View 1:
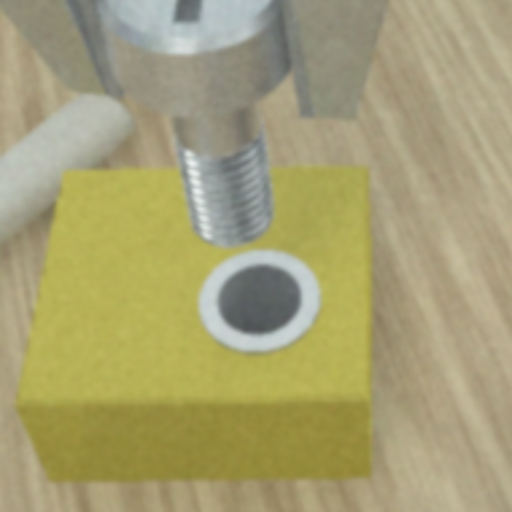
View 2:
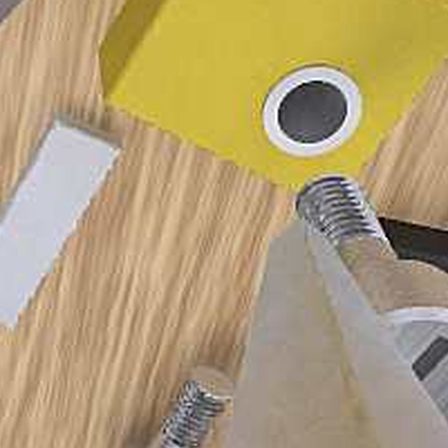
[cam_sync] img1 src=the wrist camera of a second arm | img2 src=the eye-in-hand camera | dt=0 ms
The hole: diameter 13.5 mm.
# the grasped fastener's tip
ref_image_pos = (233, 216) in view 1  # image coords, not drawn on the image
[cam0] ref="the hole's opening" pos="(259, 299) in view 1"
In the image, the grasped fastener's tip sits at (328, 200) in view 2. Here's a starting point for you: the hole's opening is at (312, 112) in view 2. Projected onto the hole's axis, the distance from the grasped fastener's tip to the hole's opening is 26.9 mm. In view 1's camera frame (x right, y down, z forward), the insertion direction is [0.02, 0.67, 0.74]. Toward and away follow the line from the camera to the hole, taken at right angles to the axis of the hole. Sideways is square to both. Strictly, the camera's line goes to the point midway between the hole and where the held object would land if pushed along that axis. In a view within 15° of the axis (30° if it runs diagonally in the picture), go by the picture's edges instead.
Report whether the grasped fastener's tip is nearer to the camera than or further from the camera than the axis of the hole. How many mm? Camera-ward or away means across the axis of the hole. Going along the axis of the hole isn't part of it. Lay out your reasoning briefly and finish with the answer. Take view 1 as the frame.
View 1: leading end at (233, 216), hole at (259, 299)
View 2: leading end at (328, 200), hole at (312, 112)
Let g be the gap along the axis, d the offset away from view 1's camera, and s the offset to the right in view 1
s ≈ -1.9 mm
In view 1 it looks 12.1 mm out along the axis: 0.57 g + 0.82 d + 0.01 s = 12.1
In view 2 it looks 14.7 mm out along the axis: 0.51 g - 0.59 d + 0.63 s = 14.7
Solving: g = 26.8 mm, d = -3.8 mm
So: nearer, 3.8 mm
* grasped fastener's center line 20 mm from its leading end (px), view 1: (217, 120)
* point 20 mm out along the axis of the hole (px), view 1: (247, 222)
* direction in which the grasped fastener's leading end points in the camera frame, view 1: [0.02, 0.67, 0.74]
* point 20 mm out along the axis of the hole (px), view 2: (338, 164)
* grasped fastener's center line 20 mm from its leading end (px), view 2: (359, 269)
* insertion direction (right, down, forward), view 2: [-0.04, -0.53, 0.85]
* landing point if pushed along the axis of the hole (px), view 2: (295, 127)
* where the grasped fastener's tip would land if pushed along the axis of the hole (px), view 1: (250, 321)
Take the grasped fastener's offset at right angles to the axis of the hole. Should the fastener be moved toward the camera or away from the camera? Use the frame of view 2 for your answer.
toward the camera
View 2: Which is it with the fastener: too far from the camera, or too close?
Too far from the camera, 1.3 mm.
